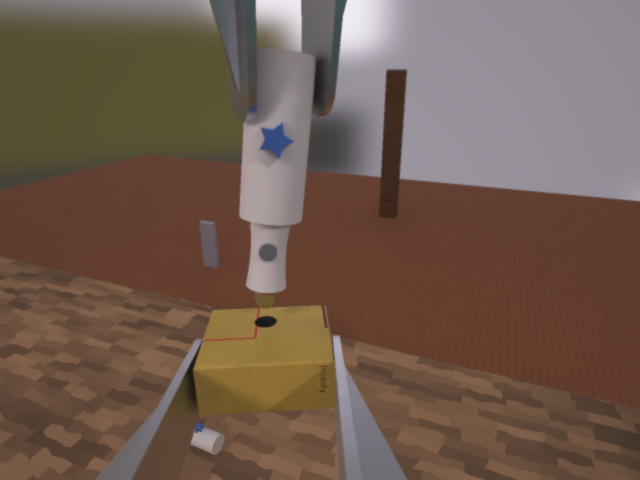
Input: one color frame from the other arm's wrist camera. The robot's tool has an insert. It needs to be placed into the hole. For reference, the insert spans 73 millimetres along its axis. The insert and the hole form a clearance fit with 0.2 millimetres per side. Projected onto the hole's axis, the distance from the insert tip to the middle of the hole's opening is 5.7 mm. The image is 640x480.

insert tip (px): (264, 305)
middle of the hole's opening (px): (265, 321)
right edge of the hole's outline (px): (276, 320)
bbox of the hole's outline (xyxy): [254, 316, 276, 327]
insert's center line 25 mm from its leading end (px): (270, 228)
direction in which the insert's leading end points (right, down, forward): [-0.10, 0.95, 0.28]
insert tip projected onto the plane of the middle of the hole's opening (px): (265, 321)
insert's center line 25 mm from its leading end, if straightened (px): (259, 229)

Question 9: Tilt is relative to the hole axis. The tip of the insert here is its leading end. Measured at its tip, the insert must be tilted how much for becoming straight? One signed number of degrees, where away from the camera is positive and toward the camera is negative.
+3°

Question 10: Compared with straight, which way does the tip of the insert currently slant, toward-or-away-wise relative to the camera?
Toward the camera
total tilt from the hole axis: 7°
